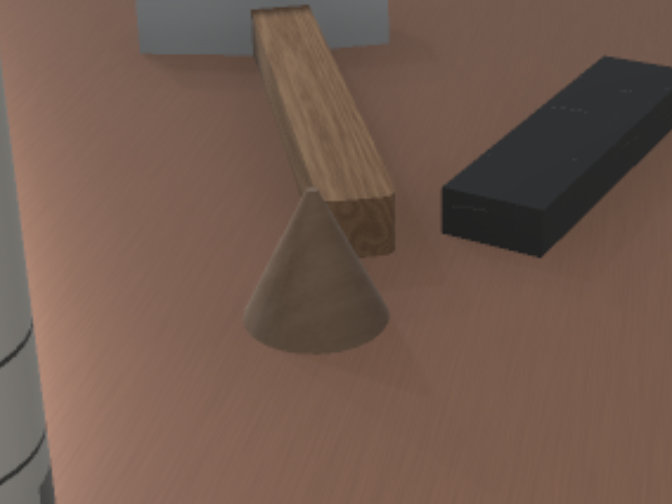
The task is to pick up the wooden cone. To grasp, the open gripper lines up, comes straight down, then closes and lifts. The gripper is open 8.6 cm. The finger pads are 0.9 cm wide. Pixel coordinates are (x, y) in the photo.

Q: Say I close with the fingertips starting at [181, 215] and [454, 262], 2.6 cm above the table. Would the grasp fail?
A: No
